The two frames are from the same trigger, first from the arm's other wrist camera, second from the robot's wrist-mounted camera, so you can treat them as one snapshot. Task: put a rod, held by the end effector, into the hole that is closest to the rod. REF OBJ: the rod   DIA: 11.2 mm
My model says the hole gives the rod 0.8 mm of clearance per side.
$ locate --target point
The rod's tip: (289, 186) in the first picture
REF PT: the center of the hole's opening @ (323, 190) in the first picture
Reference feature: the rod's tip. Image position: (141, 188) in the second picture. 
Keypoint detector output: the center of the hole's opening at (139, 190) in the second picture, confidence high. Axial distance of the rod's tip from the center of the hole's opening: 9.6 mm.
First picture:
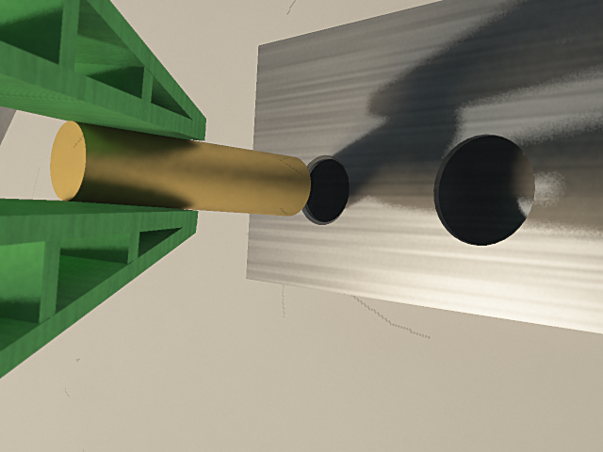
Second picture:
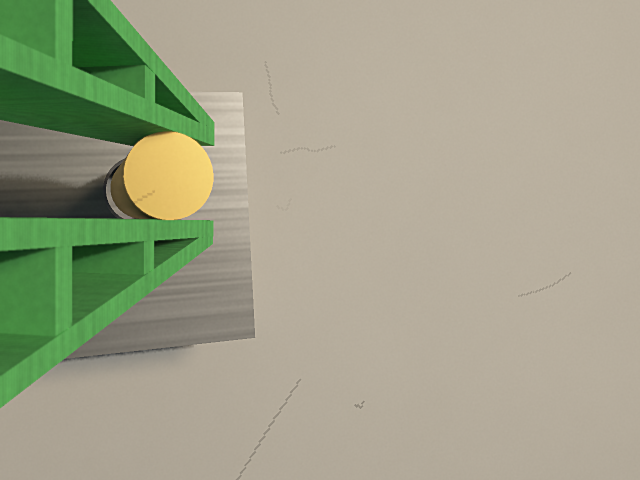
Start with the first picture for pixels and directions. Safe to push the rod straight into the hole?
Yes. It's lined up and straight, so slide it straight in.
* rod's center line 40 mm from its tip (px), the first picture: (87, 163)
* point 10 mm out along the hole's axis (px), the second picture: (143, 188)
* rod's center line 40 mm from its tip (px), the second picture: (166, 177)
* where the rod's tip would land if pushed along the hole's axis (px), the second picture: (137, 190)
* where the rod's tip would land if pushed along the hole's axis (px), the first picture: (324, 190)
